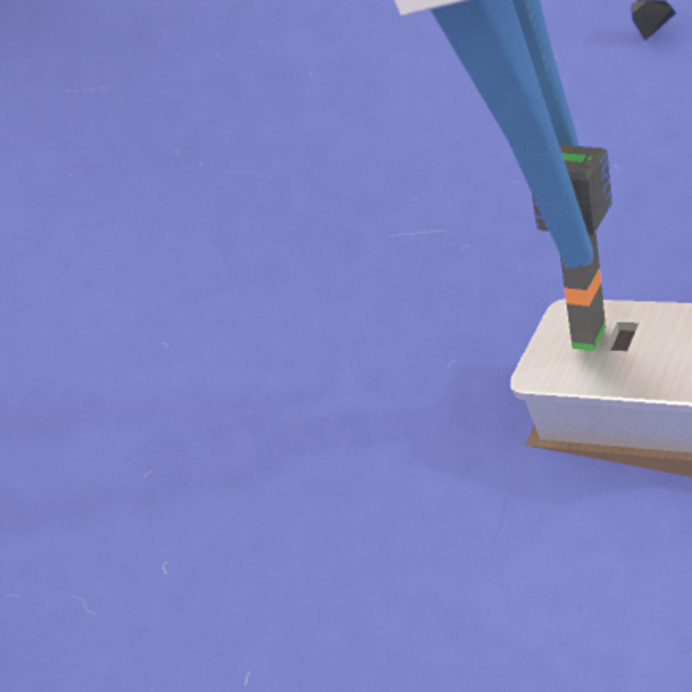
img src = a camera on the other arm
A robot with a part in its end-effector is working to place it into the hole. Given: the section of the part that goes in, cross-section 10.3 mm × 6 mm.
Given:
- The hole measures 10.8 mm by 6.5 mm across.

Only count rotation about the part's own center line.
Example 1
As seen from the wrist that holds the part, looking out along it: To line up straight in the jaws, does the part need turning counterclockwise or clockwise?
Counterclockwise
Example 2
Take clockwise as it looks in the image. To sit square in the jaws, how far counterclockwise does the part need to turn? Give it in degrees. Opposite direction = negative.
+18
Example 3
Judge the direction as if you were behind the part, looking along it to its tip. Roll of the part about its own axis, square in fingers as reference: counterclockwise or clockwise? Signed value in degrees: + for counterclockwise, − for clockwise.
-18
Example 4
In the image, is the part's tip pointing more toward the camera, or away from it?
Away
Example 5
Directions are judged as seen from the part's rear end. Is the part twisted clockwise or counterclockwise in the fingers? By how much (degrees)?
18° clockwise
